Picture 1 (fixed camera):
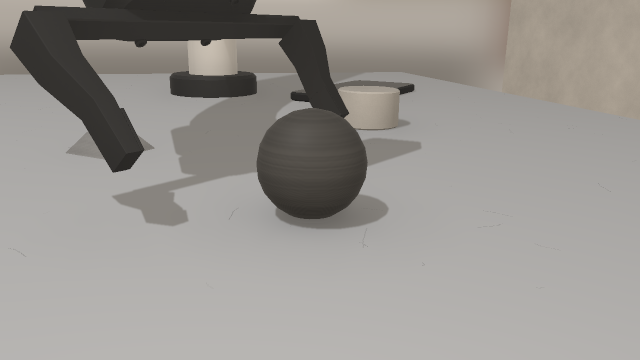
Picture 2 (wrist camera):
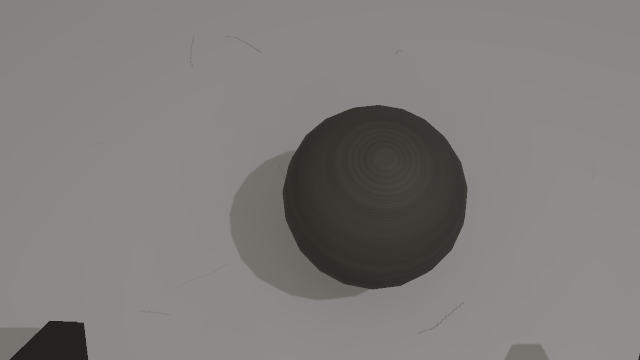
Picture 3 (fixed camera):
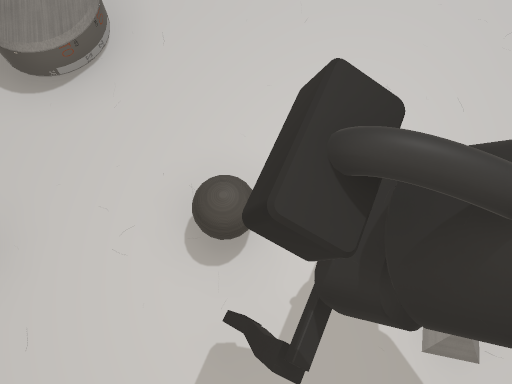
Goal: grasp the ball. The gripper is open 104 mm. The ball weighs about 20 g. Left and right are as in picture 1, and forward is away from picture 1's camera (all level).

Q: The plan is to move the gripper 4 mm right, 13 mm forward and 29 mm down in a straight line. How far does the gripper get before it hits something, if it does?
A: About 23 mm
